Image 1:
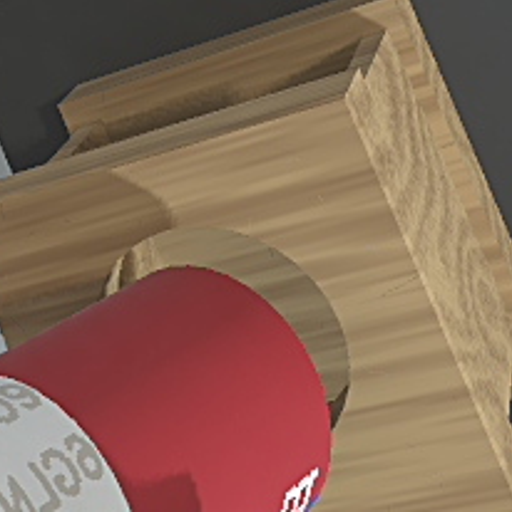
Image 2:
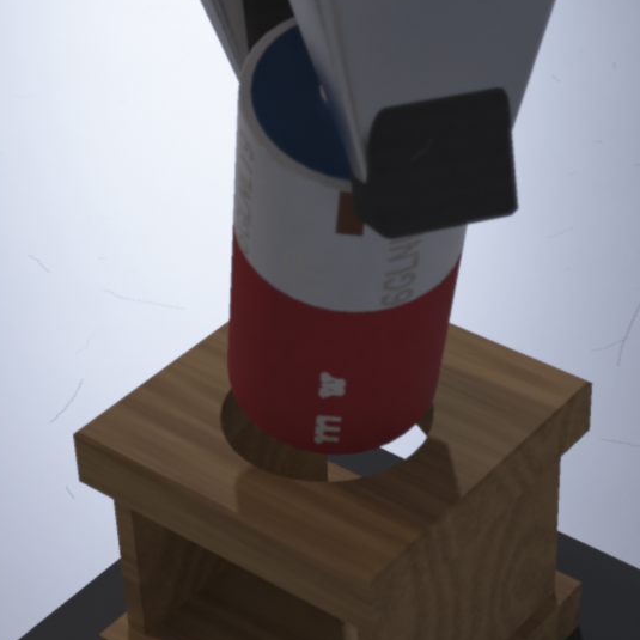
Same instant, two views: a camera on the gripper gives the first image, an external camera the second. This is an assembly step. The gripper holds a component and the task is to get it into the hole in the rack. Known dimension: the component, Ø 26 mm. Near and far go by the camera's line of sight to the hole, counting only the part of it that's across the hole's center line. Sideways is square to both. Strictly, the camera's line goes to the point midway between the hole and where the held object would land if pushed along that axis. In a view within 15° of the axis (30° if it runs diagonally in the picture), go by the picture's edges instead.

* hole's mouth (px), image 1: (217, 350)
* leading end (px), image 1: (213, 397)
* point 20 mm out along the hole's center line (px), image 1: (164, 463)
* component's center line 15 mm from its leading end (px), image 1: (122, 460)
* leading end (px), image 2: (333, 366)
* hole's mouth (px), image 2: (327, 412)
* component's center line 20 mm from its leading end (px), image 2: (344, 268)
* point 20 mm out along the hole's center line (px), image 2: (321, 279)
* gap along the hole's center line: 5.8 mm
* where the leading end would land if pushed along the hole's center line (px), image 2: (334, 404)
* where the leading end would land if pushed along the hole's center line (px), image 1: (227, 366)
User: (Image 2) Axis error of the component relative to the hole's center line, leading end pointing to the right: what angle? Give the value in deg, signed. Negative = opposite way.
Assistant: -5
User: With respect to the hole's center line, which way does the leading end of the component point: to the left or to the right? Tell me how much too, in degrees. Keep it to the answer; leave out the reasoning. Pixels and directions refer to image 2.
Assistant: left, 5°
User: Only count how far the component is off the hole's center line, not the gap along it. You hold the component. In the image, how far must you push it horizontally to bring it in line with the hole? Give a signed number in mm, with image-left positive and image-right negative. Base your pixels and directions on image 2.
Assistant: +1.0 mm
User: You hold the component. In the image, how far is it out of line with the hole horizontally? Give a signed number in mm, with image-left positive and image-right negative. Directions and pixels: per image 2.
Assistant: -1.0 mm
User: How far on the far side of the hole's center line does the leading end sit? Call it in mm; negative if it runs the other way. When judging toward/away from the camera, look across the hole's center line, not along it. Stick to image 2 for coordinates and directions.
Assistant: 1.6
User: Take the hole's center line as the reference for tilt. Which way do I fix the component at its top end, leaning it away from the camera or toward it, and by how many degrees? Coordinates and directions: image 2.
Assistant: Away from the camera, 19°
